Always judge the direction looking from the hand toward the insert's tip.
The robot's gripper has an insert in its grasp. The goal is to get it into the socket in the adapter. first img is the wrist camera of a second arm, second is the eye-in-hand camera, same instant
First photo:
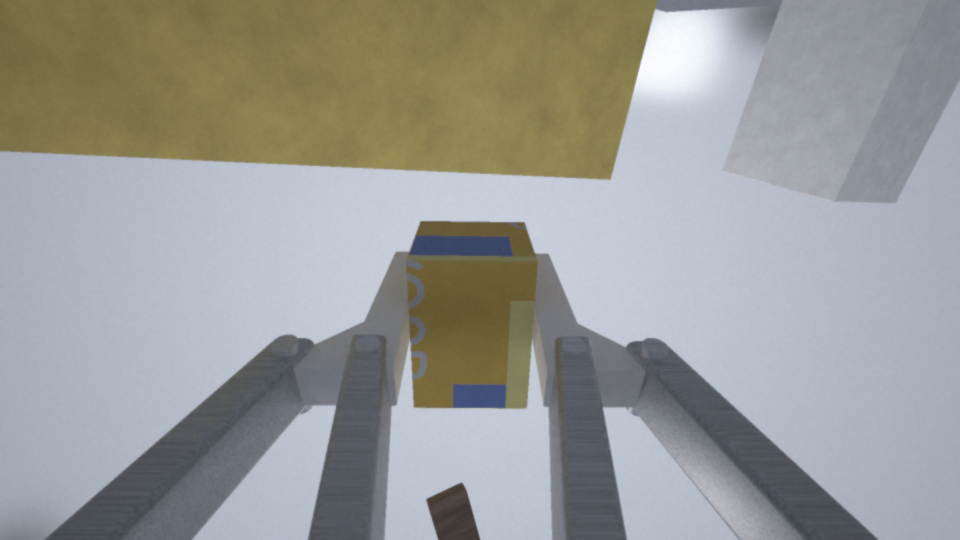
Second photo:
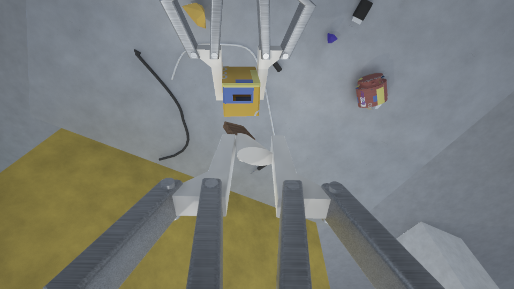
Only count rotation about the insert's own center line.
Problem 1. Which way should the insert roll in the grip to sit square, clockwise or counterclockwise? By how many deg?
counterclockwise, 19 degrees

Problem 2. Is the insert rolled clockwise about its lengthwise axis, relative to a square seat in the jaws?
yes

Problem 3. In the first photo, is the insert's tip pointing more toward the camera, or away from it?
toward
